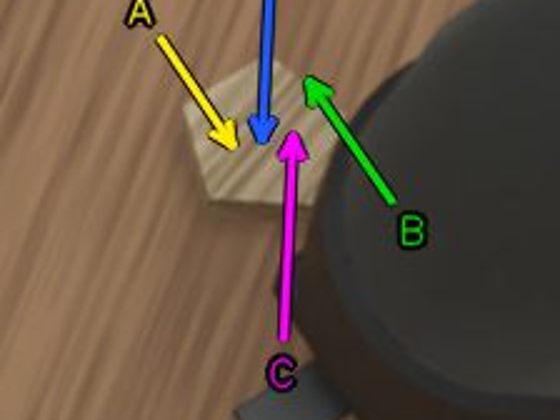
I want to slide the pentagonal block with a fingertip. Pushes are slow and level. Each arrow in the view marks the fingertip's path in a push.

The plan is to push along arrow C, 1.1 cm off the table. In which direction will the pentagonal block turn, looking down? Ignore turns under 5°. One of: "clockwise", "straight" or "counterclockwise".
counterclockwise

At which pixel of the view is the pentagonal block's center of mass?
(261, 145)

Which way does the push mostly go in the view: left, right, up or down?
up

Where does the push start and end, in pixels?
From (283, 337) to (293, 136)
